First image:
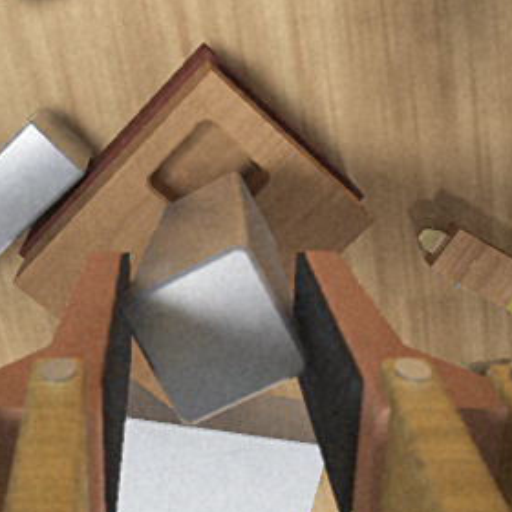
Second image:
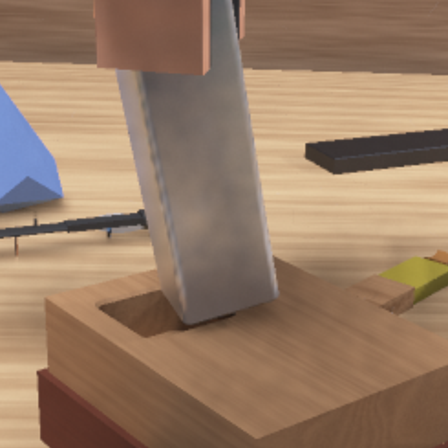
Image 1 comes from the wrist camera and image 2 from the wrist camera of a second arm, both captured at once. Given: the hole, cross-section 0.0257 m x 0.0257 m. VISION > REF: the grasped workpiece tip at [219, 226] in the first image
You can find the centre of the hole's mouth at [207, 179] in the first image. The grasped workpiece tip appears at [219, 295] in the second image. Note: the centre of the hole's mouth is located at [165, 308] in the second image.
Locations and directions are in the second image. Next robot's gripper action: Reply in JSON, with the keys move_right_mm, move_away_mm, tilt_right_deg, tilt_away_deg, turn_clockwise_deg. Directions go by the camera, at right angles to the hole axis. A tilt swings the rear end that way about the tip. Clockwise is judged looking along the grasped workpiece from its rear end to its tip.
{"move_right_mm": -13.6, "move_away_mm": -0.3, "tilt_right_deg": 10, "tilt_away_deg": 3, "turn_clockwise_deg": -19}
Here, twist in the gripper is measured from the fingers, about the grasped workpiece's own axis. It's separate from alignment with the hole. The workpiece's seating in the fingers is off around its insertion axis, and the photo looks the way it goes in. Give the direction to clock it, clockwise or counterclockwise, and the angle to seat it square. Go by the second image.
clockwise, 28.5°
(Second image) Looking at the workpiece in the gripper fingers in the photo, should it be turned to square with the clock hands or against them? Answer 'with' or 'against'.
with
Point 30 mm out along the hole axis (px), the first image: [215, 217]
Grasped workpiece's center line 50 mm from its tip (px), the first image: [216, 279]
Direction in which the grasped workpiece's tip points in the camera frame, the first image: [0.09, -0.11, 0.99]
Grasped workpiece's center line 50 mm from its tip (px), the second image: [184, 105]
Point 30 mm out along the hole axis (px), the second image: [164, 195]
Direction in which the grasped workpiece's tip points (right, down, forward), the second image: [0.12, 0.89, 0.44]
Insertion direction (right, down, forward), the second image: [-0.05, 0.93, 0.37]
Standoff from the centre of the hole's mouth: 3 mm
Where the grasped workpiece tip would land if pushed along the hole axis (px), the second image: [219, 307]
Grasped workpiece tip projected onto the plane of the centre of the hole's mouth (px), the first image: [218, 221]
